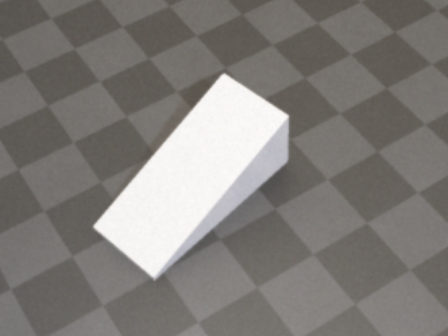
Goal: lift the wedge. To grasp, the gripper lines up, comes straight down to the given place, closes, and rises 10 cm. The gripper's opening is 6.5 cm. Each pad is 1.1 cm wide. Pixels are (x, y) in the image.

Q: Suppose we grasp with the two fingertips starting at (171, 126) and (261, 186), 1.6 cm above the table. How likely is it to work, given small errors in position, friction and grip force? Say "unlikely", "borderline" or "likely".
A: likely
